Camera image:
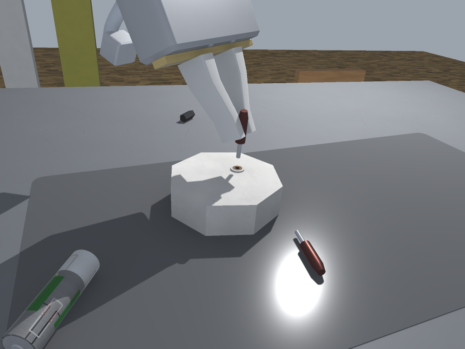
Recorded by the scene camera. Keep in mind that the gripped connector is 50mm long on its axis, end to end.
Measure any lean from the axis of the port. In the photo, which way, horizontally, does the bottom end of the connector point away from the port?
Left

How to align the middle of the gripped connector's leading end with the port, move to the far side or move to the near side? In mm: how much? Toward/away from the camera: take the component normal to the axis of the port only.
Far side, 1 mm

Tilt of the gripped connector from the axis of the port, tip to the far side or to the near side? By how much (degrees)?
Far side, 8°

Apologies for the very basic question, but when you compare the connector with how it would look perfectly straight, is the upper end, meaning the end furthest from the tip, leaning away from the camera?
No
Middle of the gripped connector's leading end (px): (238, 157)
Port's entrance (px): (237, 168)
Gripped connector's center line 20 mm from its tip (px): (240, 139)
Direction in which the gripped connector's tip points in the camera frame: [-0.09, 0.80, 0.60]
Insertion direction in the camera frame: [-0.06, 0.88, 0.47]
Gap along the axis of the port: 12 mm
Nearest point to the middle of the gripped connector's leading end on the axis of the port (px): (238, 157)
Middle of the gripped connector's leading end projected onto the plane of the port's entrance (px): (237, 168)
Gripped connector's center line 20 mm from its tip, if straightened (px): (239, 138)
